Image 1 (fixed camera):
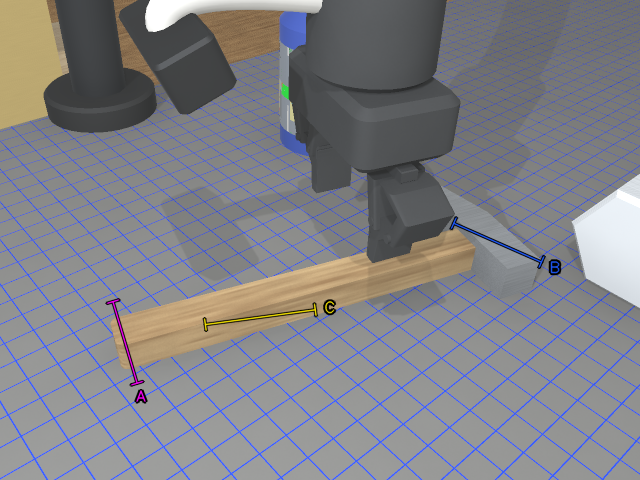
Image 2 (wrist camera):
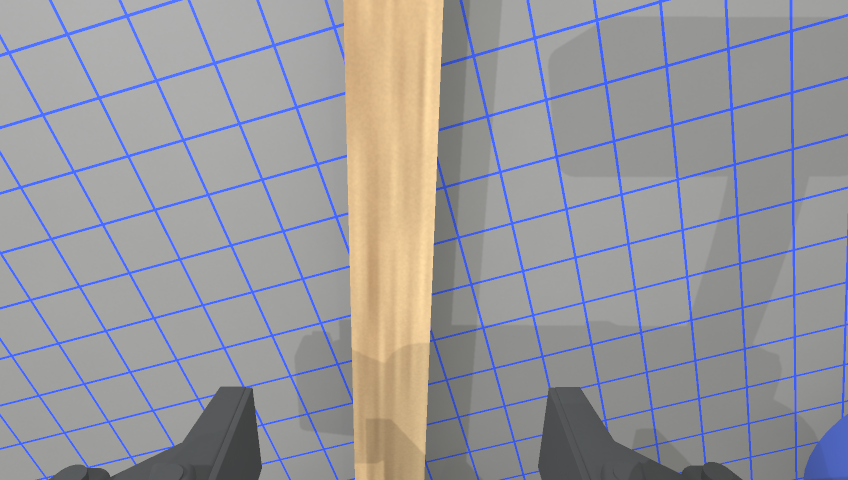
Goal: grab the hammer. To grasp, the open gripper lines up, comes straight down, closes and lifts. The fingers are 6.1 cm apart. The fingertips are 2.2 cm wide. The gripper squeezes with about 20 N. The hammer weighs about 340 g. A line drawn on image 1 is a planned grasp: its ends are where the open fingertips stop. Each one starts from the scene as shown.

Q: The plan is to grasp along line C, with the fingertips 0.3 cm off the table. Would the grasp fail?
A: Yes.

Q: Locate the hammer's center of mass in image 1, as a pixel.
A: (461, 249)

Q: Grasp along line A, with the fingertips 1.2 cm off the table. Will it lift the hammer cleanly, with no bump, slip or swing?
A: No
